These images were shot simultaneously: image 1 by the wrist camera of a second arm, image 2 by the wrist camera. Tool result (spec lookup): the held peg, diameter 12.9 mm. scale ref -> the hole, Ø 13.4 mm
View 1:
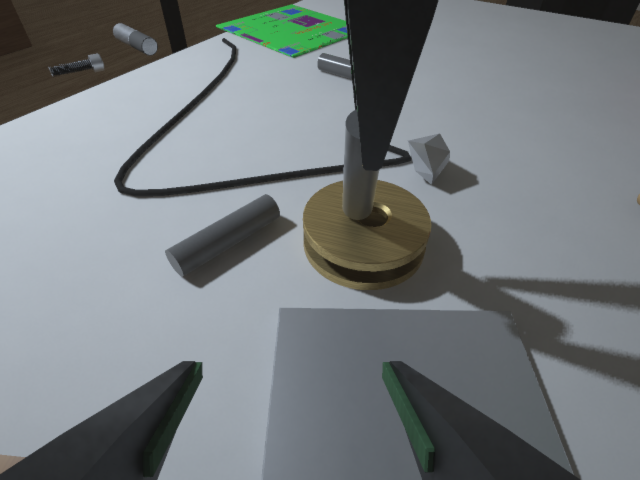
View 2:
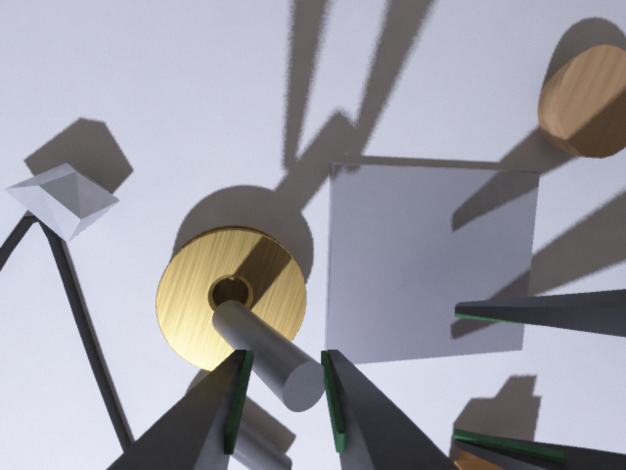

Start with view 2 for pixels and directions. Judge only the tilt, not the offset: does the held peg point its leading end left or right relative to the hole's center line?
Left
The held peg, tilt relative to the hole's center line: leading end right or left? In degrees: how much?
Left, 20.1 deg
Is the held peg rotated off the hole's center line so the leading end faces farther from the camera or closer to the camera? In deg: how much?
Closer, 2.5 deg
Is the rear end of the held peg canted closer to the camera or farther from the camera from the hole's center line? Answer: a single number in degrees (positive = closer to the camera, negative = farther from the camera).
-2.5
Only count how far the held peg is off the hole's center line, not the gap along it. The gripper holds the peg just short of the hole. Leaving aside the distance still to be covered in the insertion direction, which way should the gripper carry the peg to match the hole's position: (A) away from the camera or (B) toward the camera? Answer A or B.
B
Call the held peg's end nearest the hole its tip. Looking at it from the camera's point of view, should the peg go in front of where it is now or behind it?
front
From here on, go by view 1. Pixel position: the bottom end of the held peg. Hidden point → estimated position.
(357, 206)
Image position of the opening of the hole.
(372, 213)
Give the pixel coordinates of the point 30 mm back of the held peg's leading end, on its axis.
(361, 164)
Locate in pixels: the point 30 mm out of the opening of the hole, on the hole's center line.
(380, 153)
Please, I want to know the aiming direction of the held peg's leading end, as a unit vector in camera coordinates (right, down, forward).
[0.02, 0.43, 0.90]
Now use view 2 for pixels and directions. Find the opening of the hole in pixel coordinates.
(230, 296)
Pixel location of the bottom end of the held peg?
(229, 317)
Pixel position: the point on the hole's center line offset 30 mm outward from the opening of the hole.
(232, 325)
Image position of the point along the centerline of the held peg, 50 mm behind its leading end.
(302, 383)
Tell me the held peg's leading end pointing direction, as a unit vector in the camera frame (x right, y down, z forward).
[-0.55, -0.15, 0.82]
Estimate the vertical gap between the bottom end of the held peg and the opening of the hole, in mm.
3.6 mm
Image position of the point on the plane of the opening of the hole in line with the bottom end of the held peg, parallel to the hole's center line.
(229, 314)
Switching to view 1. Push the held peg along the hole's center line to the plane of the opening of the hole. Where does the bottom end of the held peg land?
(356, 212)
